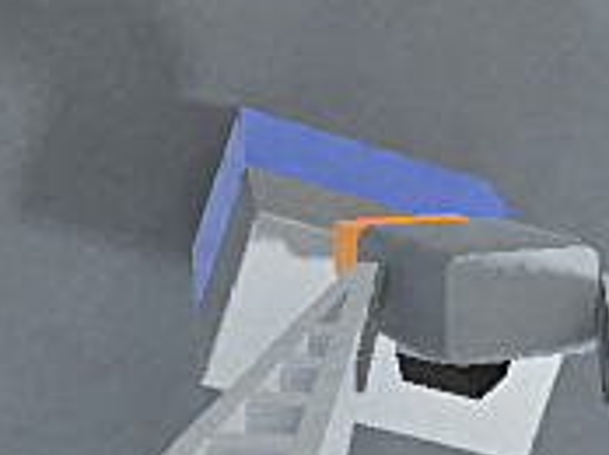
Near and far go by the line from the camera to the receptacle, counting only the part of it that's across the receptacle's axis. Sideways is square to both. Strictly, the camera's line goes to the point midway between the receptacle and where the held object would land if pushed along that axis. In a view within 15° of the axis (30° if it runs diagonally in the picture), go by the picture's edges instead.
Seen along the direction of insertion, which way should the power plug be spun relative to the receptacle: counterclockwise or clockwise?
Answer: It should be spun clockwise.
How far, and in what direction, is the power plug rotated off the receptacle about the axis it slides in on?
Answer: 17 degrees counterclockwise
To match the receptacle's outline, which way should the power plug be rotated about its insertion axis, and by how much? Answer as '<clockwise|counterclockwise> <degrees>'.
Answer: clockwise 17
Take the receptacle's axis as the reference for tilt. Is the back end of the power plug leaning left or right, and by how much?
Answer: Right, 14°
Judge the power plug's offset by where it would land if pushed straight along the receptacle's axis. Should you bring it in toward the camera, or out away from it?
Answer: Out away from it
